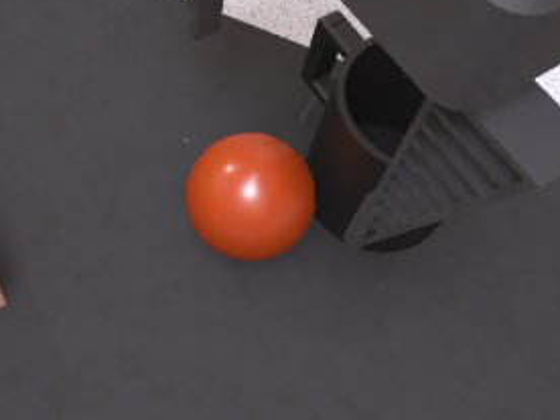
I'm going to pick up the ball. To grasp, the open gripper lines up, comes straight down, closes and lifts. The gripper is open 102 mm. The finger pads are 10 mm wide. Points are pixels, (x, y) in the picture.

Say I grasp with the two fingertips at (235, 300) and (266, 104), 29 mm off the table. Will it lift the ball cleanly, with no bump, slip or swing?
Yes
